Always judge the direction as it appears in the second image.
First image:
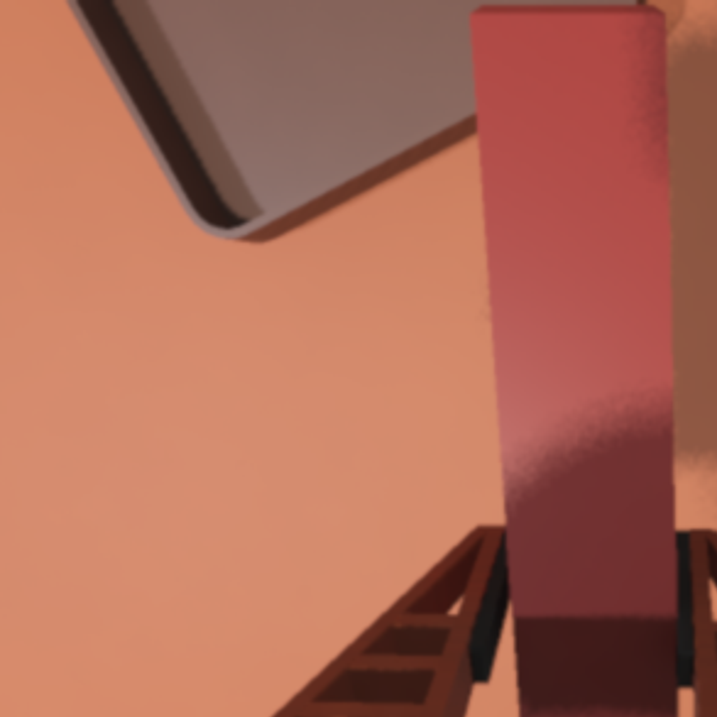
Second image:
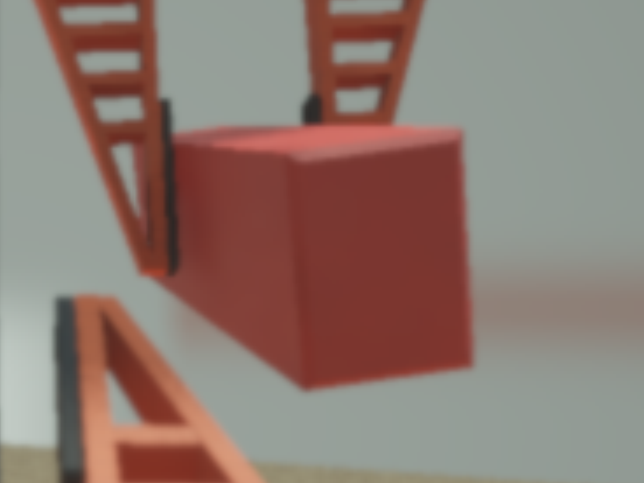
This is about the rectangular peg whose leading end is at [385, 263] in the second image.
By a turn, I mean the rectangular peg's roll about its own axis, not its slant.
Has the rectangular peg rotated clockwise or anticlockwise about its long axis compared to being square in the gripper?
Anticlockwise

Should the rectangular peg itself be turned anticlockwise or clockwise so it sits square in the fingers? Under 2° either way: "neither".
Clockwise
